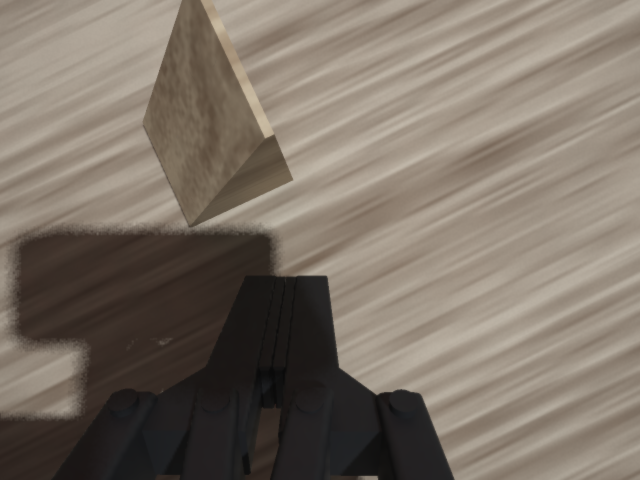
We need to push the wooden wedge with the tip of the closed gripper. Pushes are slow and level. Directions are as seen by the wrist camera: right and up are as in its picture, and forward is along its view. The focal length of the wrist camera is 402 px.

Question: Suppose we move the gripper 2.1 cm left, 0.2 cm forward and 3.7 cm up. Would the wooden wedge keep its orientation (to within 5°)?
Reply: No.

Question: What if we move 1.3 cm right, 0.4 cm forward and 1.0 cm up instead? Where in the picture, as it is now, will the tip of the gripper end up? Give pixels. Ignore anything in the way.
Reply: (335, 254)
